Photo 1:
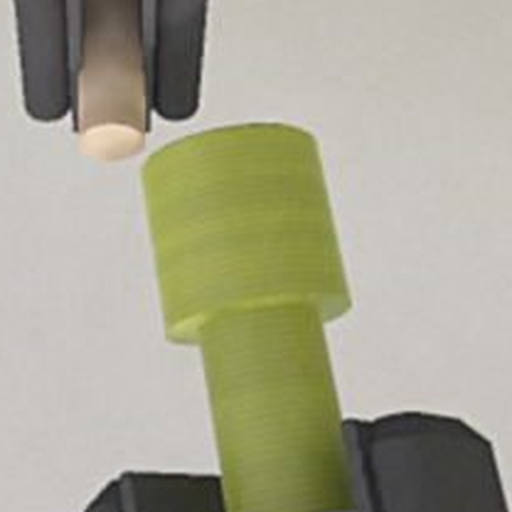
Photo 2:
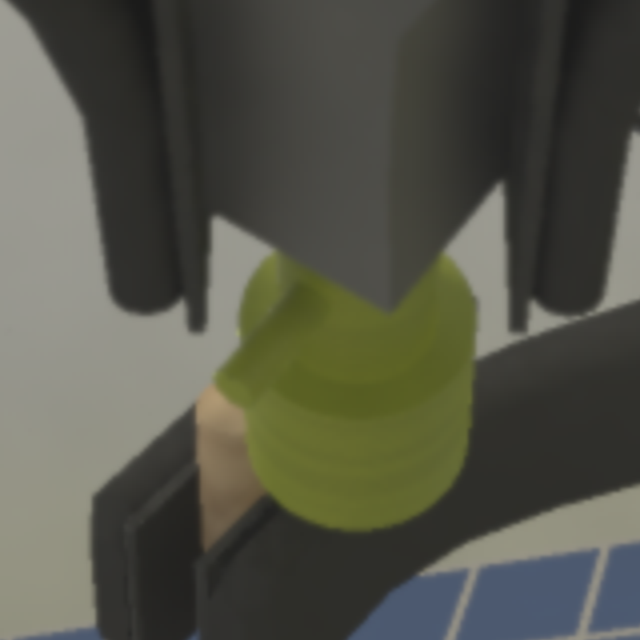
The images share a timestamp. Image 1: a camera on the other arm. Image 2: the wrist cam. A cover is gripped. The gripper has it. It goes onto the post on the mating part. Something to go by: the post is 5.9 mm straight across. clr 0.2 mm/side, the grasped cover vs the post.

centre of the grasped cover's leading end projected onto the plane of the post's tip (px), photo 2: (357, 454)
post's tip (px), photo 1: (111, 143)
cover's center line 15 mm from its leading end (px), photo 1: (259, 328)
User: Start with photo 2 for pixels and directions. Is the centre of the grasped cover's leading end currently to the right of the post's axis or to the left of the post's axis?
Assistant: right
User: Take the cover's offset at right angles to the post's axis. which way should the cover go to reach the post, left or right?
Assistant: left
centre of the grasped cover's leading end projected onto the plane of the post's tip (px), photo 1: (226, 137)
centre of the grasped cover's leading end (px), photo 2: (357, 434)
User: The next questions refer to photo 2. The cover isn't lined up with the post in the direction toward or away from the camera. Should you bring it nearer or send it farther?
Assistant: Farther
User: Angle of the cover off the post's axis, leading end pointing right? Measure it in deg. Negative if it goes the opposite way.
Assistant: 1
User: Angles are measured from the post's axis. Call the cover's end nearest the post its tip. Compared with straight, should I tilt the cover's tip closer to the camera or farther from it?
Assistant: Closer to the camera.
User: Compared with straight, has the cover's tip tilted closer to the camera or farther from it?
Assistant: Farther from the camera.
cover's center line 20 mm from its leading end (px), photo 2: (358, 267)
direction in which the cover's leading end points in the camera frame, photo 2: [-0.05, 0.61, 0.79]
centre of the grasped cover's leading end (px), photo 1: (227, 156)
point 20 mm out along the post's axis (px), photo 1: (113, 358)
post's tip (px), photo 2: (237, 405)
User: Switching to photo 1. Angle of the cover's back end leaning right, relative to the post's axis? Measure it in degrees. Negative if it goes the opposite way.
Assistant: 7
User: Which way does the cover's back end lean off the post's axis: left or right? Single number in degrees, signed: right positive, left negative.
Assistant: 7
